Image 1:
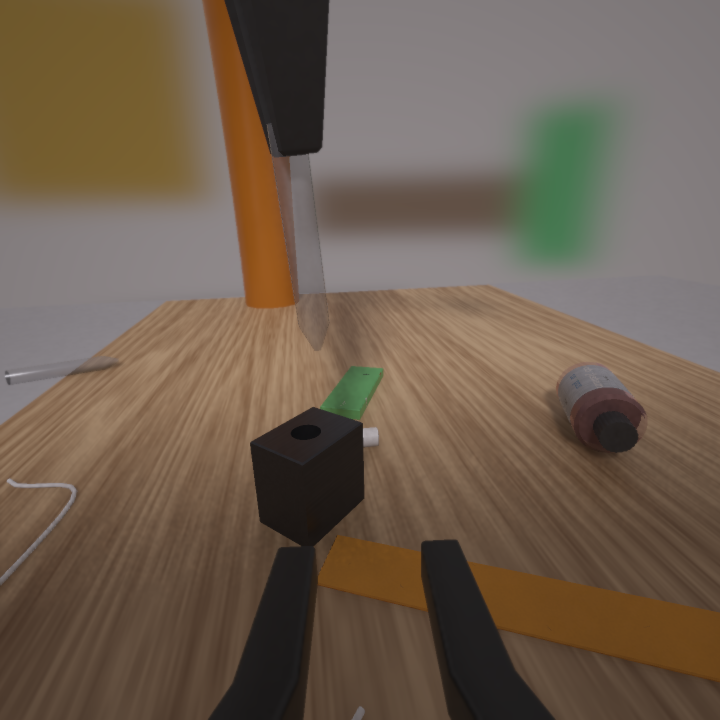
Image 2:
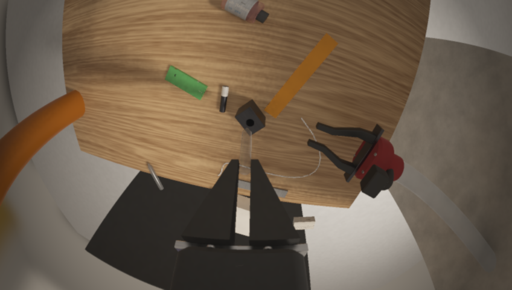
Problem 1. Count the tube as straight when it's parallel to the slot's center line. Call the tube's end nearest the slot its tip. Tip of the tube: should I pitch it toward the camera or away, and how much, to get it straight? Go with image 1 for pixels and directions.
Toward, 5°
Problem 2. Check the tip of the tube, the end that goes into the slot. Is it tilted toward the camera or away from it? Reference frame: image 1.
Away from it
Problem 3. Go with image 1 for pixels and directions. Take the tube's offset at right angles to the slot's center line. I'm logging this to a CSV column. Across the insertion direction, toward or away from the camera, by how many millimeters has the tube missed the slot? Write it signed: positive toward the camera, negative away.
-1.7
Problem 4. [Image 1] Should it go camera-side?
Yes.
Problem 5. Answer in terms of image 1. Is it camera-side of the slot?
No.
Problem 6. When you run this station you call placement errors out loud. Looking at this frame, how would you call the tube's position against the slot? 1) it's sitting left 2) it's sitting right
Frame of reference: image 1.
2
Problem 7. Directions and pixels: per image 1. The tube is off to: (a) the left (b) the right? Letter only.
b
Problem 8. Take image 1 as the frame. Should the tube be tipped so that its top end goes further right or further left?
right
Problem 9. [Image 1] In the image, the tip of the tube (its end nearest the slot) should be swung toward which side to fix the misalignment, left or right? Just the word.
left
